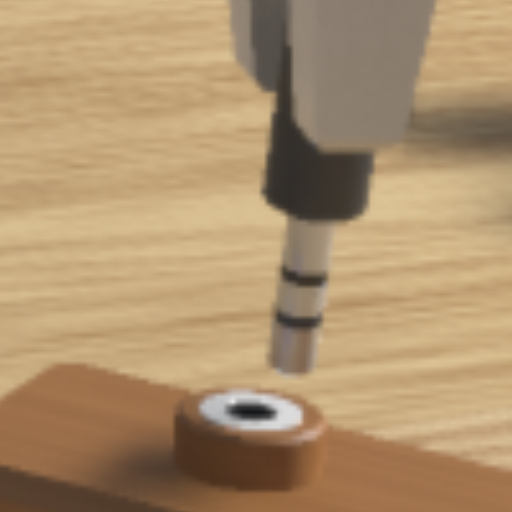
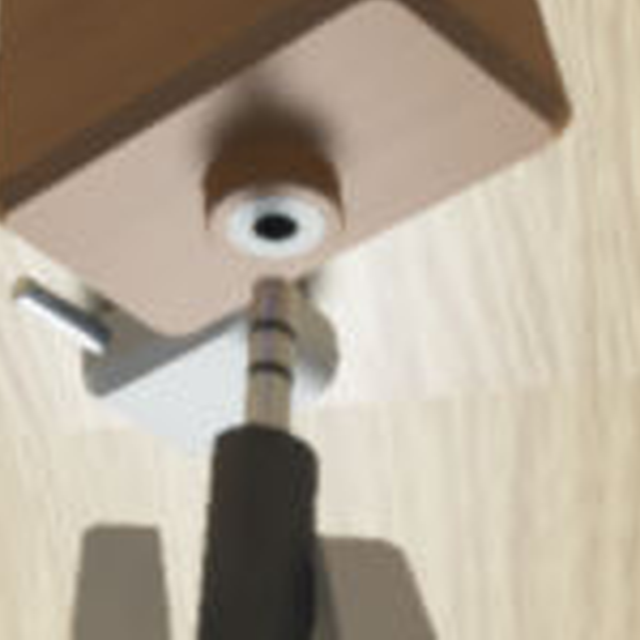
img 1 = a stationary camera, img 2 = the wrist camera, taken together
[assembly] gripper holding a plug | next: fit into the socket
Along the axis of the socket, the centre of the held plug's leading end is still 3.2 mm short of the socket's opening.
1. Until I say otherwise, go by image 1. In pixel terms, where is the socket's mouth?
(251, 411)
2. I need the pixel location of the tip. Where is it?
(290, 369)
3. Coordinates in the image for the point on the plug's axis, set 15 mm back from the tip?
(316, 185)
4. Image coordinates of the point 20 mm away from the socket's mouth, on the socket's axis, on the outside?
(271, 151)
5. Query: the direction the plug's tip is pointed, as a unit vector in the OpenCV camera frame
[-0.09, 0.92, 0.37]
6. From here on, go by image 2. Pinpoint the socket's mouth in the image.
(275, 227)
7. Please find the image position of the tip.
(275, 284)
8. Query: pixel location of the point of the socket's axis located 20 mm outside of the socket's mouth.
(303, 475)
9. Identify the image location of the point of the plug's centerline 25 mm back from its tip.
(255, 613)
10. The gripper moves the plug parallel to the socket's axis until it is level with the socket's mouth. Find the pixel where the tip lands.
(271, 248)
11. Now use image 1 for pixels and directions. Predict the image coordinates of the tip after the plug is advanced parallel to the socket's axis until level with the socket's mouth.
(287, 410)
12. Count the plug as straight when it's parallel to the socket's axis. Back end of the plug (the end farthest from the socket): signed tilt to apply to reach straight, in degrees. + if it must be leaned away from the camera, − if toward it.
8°
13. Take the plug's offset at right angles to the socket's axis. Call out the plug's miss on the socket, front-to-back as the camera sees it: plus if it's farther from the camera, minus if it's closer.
+0.9 mm
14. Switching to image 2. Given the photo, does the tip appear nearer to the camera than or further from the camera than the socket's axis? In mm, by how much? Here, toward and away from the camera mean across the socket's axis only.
Further, 2.7 mm
